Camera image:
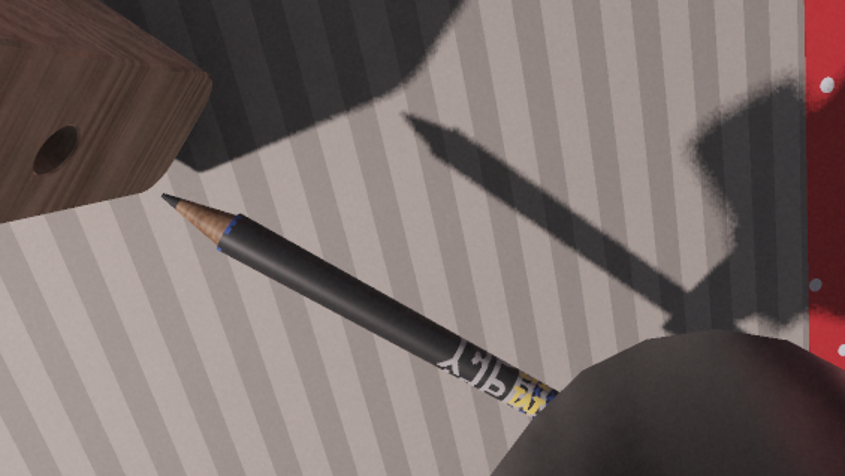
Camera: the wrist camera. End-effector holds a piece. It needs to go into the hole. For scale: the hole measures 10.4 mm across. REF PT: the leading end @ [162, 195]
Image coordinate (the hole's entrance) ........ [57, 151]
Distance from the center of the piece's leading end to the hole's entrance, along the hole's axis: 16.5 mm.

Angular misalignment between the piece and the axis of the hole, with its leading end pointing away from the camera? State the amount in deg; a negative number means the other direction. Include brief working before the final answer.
If it were straight, the piece would be seen about 75° from end-on
It's seen about 75° from end-on
Its tail end leans 75 - 75 = 0°
Final answer: 0

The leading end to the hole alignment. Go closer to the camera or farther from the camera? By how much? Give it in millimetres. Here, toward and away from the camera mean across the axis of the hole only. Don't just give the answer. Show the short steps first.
Leading end at [162, 195], hole at [57, 151]
Gap along the axis ≈ 16.5 mm
Pushed straight in, it lands at [69, 140]
Its miss has a component of 2.4 px farther from the camera
Scale that way ≈ 2.71 px/mm
Offset = 2.4 / 2.71 = 0.9 mm
Final answer: closer, 0.9 mm

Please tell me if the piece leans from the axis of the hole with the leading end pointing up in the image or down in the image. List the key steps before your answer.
Leading end at [162, 195]
50 mm back along its center line: [402, 326]
If it were straight, that would be at [398, 334]
The difference has a component of 8.8 px up in the image
At about 4.68 px/mm, that's 8.8 / 4.68 = 1.9 mm
Its tail end leans asin(1.9 / 50) = 2° that way, so its leading end points down in the image
Final answer: down
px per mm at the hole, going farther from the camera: 2.7
